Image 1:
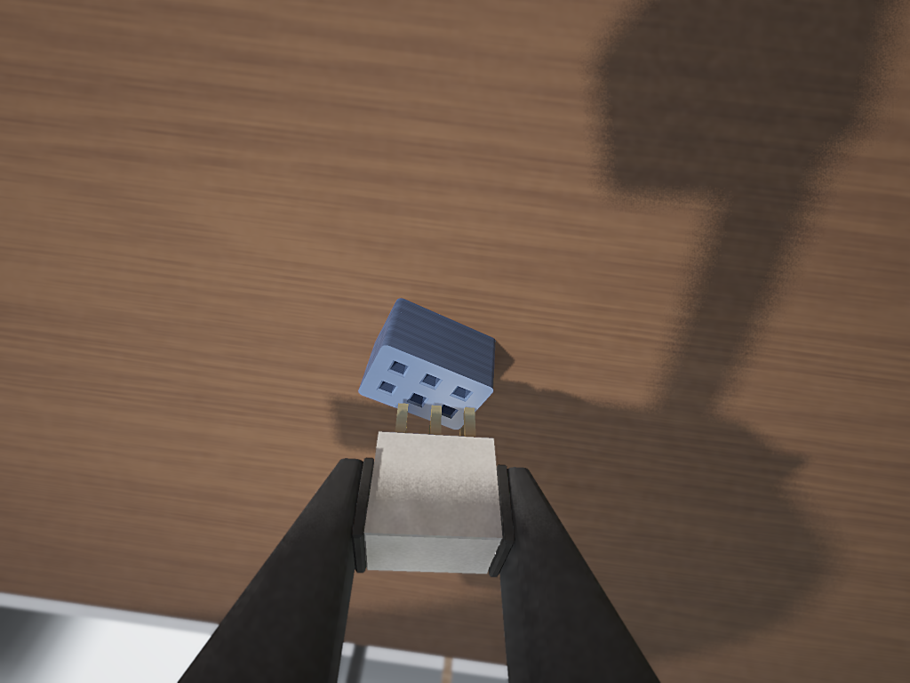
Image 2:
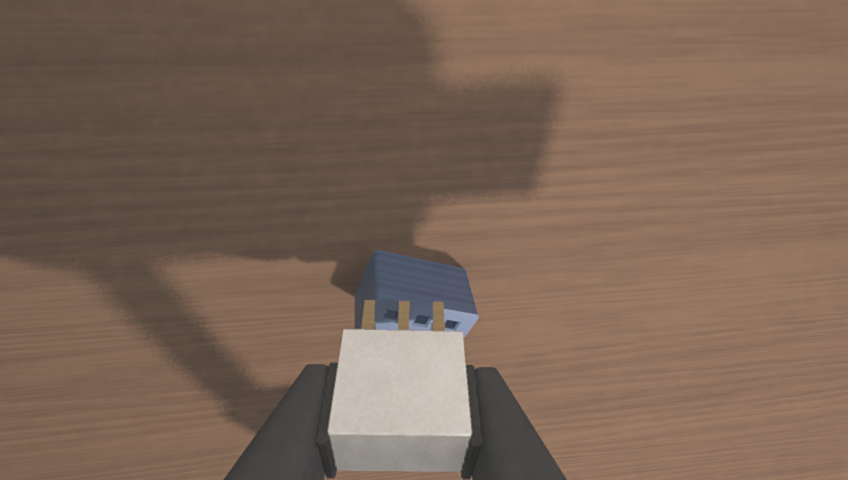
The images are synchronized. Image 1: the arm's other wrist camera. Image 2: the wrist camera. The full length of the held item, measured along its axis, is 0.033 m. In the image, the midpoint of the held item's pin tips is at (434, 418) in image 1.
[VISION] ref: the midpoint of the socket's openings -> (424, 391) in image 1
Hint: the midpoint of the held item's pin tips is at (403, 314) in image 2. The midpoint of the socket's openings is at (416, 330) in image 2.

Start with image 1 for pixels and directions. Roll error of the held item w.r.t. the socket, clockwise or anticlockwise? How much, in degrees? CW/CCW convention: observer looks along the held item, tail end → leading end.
anticlockwise, 20°
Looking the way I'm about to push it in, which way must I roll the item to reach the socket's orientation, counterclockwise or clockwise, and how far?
Clockwise, 20°.
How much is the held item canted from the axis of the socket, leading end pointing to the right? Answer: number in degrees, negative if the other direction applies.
-6
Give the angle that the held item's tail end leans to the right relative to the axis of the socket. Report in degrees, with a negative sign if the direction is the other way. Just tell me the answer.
6
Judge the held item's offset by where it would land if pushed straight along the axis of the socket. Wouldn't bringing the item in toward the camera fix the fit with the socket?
Yes
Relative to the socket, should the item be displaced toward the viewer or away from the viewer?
Toward the viewer
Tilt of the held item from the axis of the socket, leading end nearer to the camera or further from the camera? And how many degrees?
further, 2°
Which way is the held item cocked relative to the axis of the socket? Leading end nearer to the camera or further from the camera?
further
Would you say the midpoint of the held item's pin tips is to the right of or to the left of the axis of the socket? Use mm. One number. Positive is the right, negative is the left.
3.8
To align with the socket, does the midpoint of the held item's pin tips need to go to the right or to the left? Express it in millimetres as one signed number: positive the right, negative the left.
-3.8
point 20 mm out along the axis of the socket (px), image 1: (408, 466)
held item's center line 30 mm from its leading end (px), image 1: (431, 542)
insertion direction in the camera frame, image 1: [0.10, -0.68, 0.73]
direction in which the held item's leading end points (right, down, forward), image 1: [-0.01, -0.67, 0.74]
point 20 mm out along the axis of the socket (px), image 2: (425, 403)
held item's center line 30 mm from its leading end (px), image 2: (400, 440)
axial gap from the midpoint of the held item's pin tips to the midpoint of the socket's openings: 1.3 mm
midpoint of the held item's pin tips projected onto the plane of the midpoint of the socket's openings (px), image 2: (403, 310)
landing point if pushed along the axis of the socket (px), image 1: (435, 414)
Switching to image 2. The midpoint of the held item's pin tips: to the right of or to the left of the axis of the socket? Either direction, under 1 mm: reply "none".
left
